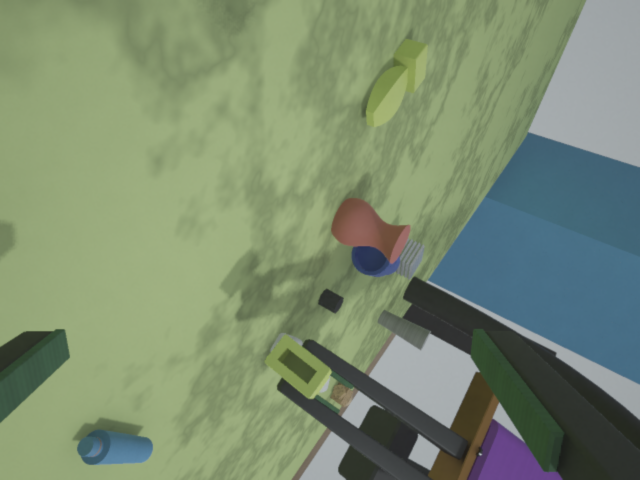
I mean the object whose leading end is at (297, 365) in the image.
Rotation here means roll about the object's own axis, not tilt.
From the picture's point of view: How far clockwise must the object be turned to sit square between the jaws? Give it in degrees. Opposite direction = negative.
-5
